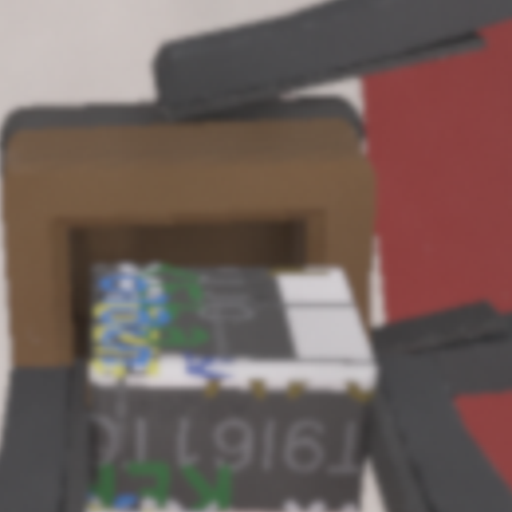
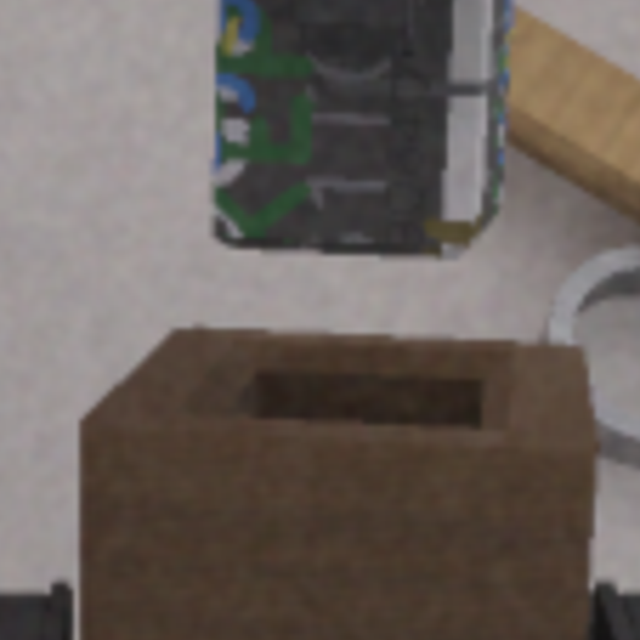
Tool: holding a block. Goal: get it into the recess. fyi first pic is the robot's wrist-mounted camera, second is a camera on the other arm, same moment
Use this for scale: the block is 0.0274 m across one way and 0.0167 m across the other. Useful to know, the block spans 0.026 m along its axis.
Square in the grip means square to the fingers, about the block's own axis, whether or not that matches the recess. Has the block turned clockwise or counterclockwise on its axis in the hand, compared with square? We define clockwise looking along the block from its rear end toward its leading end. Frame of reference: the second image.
clockwise

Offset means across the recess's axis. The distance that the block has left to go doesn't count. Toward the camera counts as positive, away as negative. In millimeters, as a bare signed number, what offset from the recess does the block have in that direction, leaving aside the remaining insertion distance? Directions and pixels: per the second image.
2.2

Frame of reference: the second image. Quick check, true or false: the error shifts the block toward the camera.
True

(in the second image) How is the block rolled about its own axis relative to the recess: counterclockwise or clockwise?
clockwise

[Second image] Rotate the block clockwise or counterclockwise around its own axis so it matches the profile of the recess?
counterclockwise

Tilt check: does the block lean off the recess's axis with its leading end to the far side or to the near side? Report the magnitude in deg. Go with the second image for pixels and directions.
0 degrees

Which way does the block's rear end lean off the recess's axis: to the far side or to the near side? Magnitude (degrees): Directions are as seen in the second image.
0 degrees

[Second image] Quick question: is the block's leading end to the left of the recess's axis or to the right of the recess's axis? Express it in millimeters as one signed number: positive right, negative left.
0.2

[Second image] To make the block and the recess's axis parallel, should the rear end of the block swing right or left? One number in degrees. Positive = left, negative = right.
0
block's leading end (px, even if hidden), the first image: (212, 333)
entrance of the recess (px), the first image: (188, 298)
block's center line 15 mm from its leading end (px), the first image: (221, 393)
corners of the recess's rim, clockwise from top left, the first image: (66, 233), (309, 224), (306, 361), (73, 368)
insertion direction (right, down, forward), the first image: [0.02, -0.41, 0.91]
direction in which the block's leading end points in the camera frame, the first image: [0.02, -0.41, 0.91]
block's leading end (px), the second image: (367, 234)
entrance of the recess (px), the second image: (358, 380)
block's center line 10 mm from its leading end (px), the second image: (373, 87)
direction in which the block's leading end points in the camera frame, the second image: [-0.02, 0.97, 0.24]
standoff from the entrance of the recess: 10.7 mm
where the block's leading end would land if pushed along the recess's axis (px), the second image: (360, 385)
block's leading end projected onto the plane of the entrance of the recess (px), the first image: (207, 295)
